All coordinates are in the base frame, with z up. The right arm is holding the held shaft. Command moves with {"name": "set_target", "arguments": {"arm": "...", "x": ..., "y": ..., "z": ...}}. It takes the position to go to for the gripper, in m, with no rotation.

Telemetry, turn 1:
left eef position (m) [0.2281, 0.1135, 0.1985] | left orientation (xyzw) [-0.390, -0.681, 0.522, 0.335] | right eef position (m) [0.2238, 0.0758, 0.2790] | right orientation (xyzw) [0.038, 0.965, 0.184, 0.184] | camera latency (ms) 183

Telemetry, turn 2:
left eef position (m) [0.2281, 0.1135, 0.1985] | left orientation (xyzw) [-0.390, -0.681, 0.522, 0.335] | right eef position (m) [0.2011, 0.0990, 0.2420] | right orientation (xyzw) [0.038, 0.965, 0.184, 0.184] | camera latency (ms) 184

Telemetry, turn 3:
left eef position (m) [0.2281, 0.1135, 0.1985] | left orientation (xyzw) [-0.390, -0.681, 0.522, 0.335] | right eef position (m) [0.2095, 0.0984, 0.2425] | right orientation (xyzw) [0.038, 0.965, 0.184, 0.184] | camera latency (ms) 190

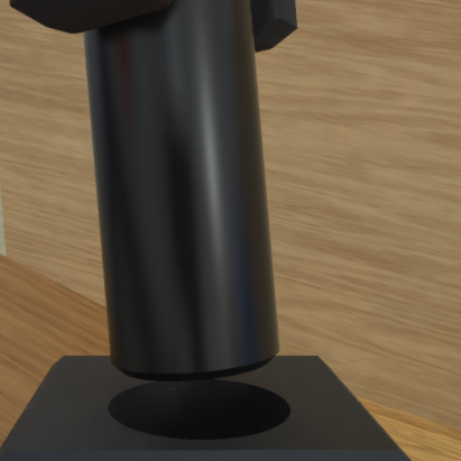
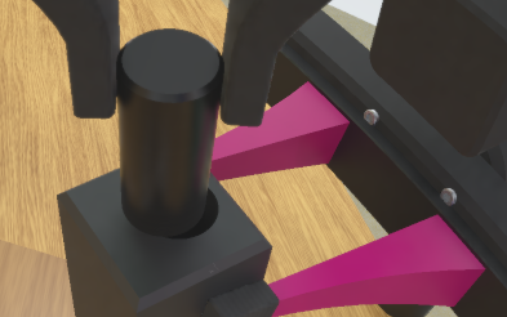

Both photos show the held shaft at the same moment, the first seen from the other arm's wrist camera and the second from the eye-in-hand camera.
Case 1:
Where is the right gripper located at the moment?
[0.2095, 0.0984, 0.2425]

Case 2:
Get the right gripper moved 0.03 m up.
{"name": "set_target", "arguments": {"arm": "right", "x": 0.2095, "y": 0.0984, "z": 0.2725}}
